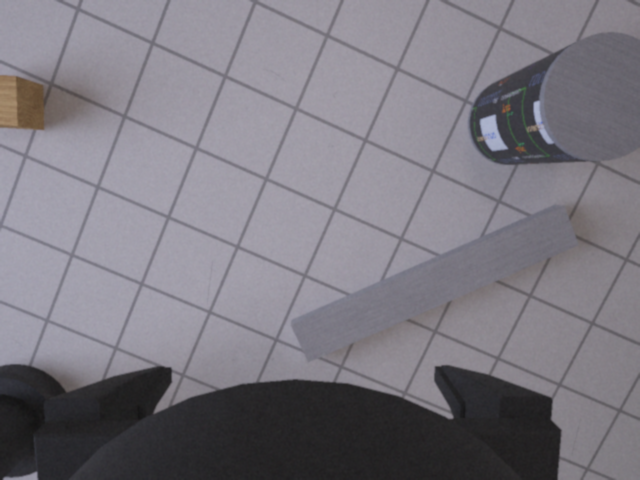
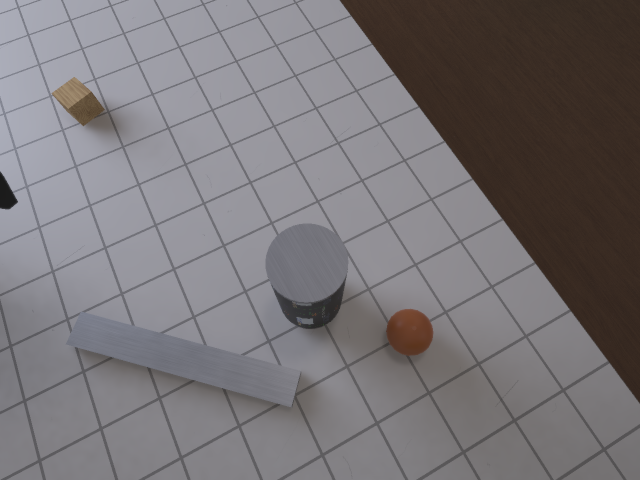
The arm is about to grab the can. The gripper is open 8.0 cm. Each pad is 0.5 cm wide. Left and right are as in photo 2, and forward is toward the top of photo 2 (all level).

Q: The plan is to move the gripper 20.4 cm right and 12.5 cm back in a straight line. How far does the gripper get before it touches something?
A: All the way
